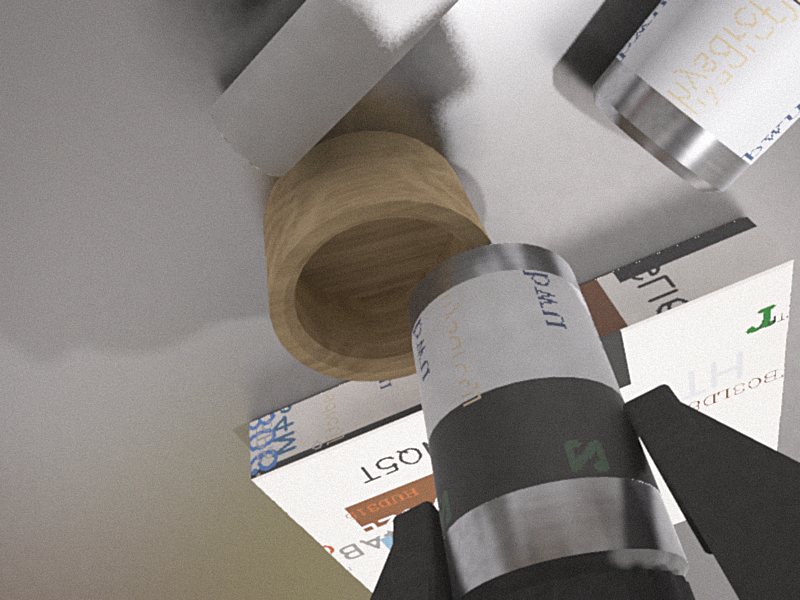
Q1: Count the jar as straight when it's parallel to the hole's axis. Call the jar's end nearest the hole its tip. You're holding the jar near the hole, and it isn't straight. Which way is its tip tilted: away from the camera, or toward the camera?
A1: toward
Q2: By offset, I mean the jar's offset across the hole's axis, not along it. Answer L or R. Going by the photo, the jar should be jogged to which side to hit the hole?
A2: L
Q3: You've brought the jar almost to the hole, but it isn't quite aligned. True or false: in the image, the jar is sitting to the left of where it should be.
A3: False
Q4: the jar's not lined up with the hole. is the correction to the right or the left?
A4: to the left
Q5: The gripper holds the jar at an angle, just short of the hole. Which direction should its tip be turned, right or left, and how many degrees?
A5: Left, 7 degrees
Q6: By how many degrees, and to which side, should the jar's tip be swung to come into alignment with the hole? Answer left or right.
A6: 7 degrees, left
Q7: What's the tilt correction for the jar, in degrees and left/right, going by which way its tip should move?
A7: 7° left
